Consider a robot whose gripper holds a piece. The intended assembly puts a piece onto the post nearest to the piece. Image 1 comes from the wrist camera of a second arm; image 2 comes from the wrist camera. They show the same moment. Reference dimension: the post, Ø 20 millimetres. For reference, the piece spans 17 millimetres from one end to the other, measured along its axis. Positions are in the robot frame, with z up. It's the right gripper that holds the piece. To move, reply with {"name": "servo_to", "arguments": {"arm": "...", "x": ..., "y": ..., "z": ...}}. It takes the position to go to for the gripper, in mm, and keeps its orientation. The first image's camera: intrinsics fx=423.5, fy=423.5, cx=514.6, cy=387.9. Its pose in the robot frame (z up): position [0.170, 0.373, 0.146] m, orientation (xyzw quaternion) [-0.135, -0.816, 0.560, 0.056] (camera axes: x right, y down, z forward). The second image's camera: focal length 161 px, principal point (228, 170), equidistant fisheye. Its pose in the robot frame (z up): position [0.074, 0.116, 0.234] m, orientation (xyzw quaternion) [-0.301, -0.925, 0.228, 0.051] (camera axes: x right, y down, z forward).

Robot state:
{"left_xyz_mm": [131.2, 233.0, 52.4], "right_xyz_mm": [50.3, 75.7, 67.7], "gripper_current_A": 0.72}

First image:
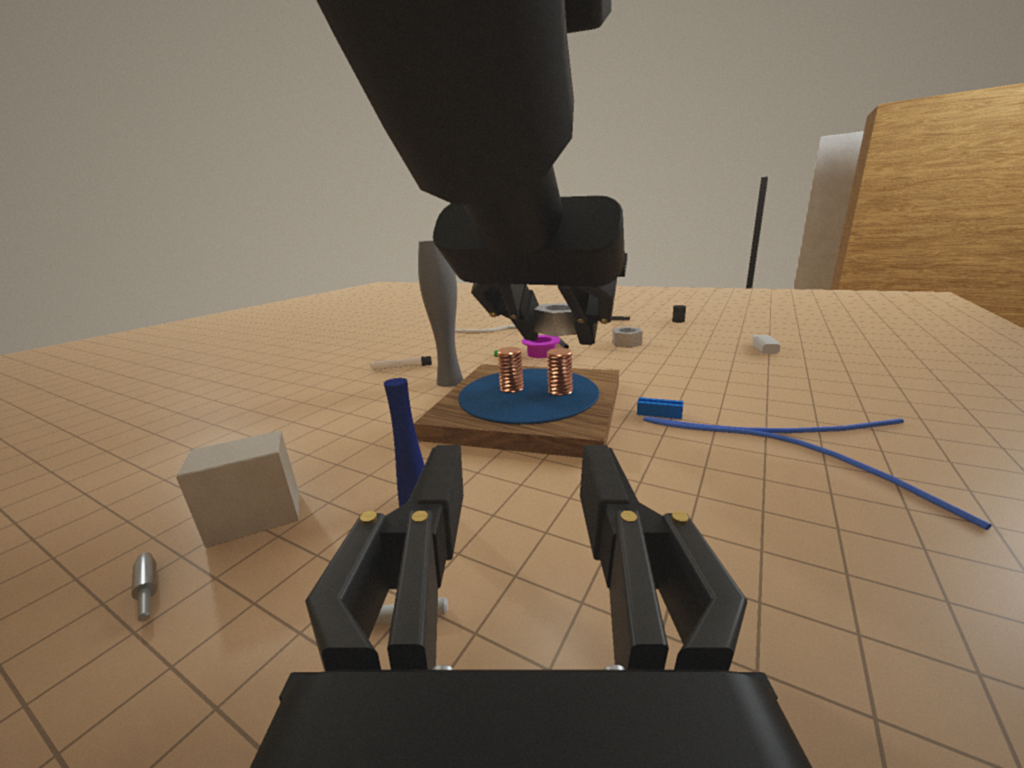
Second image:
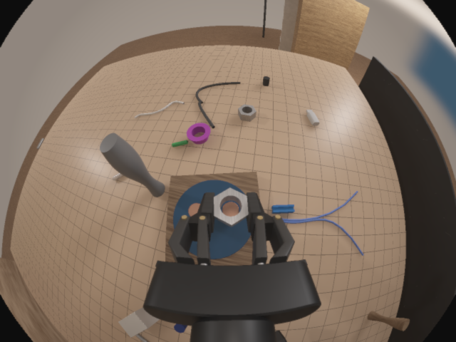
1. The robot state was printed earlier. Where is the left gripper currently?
[131.2, 233.0, 52.4]
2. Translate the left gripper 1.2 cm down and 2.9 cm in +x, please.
{"name": "servo_to", "arguments": {"arm": "left", "x": 160.2, "y": 233.0, "z": 40.4}}
